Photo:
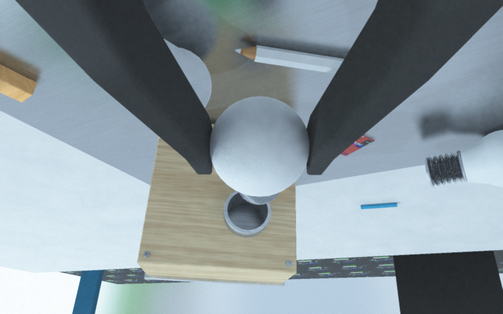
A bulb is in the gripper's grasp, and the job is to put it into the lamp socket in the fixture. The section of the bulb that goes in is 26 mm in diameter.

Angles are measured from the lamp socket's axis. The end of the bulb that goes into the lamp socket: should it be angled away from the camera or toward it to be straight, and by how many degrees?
Toward the camera, 7.2°
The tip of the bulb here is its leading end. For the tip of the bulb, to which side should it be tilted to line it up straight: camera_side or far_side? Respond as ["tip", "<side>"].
["tip", "camera_side"]
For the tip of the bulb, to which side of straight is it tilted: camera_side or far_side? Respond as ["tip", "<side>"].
["tip", "far_side"]
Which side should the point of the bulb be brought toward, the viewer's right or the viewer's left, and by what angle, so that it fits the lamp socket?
The viewer's left, 5.7°
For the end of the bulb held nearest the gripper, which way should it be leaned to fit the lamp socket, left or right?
right
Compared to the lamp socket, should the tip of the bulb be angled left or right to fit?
Left.
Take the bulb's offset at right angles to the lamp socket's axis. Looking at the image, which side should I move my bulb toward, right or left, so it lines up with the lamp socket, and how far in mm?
Left, 1.3 mm
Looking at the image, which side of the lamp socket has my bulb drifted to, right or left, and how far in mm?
Right, 1.3 mm
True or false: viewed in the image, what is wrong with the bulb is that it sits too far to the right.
True
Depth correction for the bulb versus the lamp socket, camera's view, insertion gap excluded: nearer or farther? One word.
nearer
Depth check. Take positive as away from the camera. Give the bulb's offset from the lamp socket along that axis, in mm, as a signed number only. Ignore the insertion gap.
+1.6
